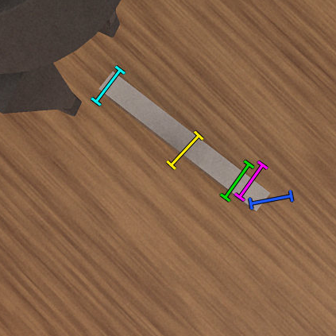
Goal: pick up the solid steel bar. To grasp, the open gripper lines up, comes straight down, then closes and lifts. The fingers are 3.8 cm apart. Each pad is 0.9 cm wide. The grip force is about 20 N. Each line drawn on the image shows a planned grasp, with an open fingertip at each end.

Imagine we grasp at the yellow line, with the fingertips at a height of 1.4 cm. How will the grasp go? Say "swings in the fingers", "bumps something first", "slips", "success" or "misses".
success
